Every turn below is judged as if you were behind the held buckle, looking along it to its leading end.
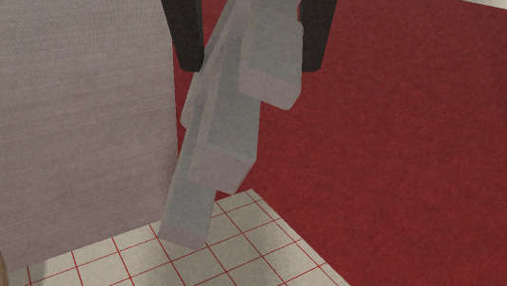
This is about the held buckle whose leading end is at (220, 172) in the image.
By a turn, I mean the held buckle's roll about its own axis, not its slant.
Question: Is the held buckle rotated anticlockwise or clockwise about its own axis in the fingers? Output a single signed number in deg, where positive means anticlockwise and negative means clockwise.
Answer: 25
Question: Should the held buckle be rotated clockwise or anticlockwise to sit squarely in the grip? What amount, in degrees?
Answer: Clockwise, 25°
